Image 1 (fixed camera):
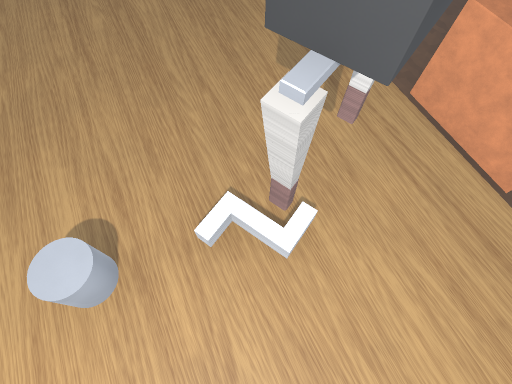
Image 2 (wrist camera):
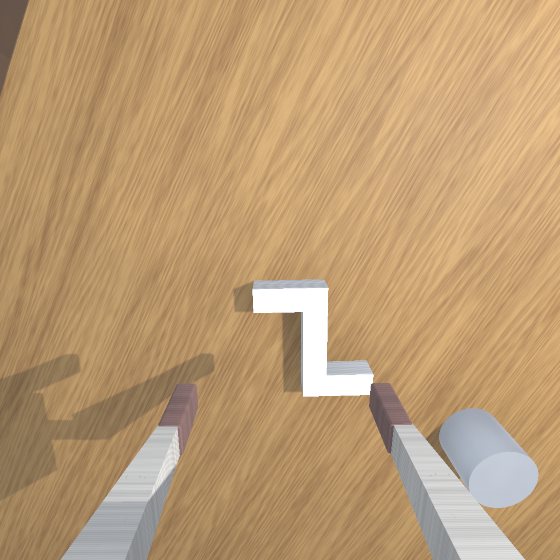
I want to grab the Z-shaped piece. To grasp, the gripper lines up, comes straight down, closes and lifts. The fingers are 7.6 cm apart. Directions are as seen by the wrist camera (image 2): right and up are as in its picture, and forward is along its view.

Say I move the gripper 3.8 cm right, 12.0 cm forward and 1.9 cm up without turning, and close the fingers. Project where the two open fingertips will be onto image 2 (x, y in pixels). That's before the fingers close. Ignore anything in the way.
(282, 322) and (381, 321)

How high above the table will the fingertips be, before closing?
1.1 cm

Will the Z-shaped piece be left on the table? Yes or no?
No
